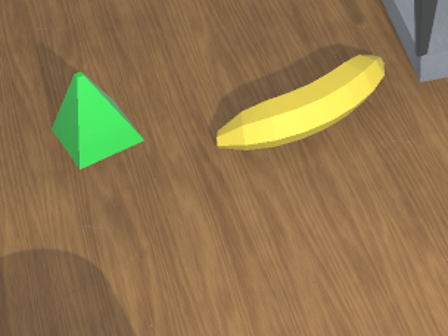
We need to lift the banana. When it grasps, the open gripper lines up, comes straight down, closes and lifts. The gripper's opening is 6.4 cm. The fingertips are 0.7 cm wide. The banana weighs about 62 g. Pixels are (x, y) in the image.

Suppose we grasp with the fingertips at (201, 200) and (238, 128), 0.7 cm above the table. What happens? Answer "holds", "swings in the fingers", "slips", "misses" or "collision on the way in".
collision on the way in
